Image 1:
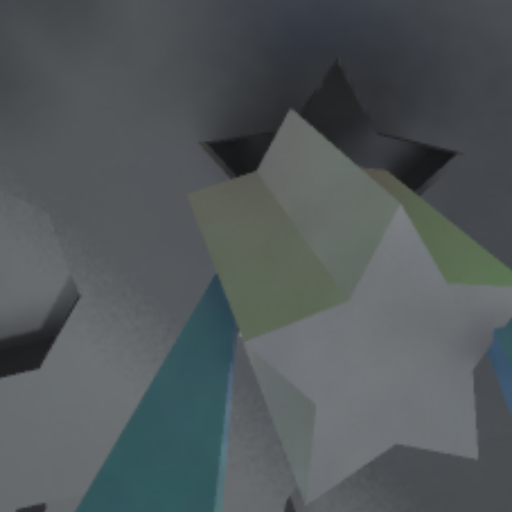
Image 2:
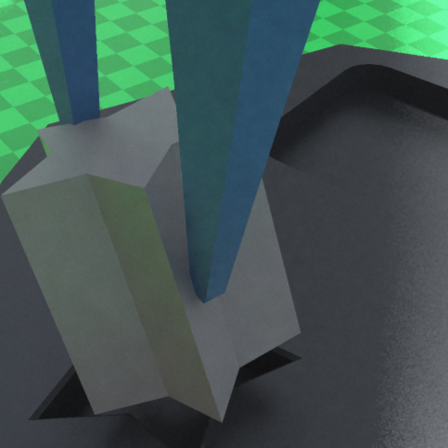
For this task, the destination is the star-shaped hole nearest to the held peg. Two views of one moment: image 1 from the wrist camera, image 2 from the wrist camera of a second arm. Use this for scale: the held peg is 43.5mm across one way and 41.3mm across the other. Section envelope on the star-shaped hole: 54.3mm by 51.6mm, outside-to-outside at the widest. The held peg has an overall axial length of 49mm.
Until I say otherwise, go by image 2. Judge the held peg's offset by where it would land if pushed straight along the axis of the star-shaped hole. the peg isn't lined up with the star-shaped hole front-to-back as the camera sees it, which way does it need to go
back, away from the camera

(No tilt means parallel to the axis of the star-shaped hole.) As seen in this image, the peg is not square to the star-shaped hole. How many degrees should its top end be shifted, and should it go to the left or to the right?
13 degrees, to the right

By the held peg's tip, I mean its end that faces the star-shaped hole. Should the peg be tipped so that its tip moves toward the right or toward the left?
Its tip should move toward the left.

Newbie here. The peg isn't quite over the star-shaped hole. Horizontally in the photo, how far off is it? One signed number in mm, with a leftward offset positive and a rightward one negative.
-6.4 mm

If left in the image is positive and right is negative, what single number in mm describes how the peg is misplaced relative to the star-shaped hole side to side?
-6.4 mm

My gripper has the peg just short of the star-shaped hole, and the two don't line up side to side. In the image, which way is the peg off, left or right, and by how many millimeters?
Right, 6.4 mm

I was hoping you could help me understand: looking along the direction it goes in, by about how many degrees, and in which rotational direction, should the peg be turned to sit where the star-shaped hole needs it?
2° clockwise

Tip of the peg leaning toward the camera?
Yes
